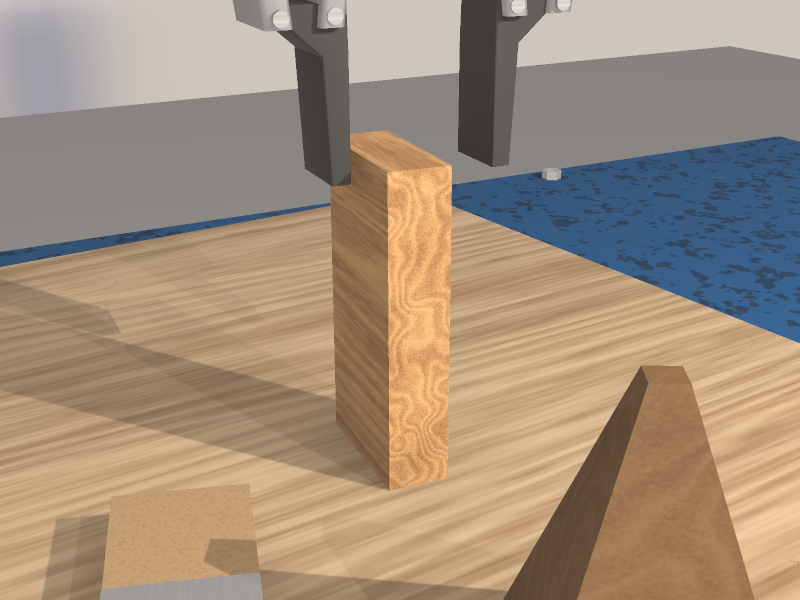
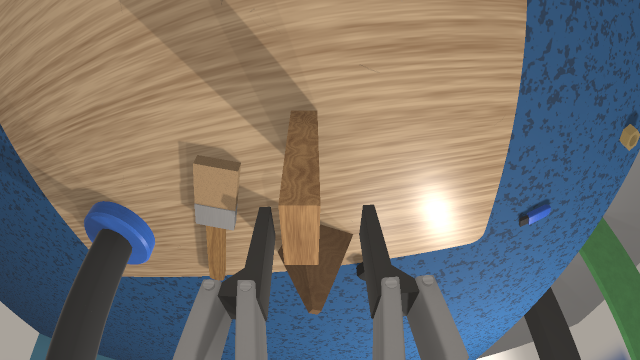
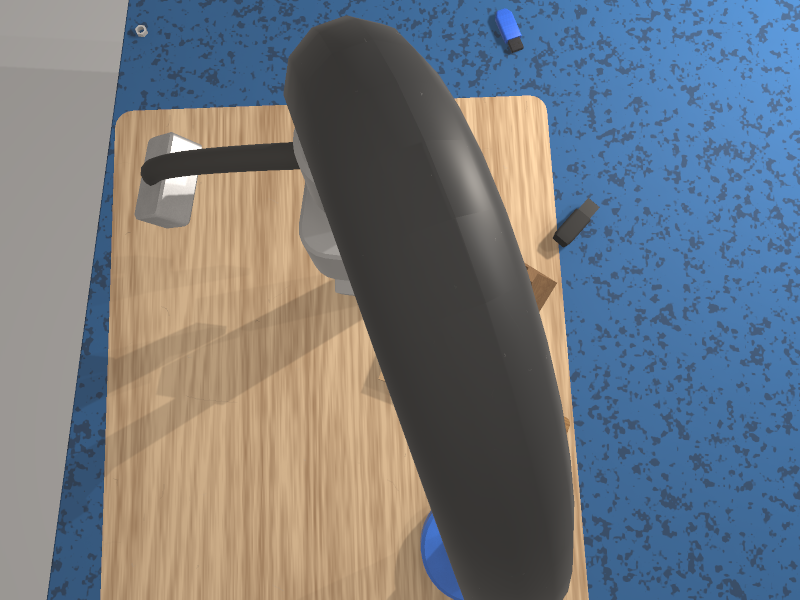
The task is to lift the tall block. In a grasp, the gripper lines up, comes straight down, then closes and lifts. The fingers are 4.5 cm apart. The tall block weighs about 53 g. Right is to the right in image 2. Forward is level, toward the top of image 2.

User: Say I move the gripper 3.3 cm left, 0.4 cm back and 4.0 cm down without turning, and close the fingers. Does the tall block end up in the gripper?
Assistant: No

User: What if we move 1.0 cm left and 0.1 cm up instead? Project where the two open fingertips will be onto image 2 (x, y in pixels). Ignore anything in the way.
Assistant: (253, 223) and (341, 222)

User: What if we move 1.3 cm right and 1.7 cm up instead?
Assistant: (296, 249) and (390, 246)

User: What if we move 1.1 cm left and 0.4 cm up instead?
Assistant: (251, 227) and (339, 226)

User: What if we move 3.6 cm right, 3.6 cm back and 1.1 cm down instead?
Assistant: (338, 247) and (408, 243)

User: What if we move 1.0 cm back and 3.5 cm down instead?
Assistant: (280, 191) and (352, 190)

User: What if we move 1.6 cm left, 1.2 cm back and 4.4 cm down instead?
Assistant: (257, 184) and (326, 183)

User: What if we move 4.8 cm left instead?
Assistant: (187, 221) and (267, 221)
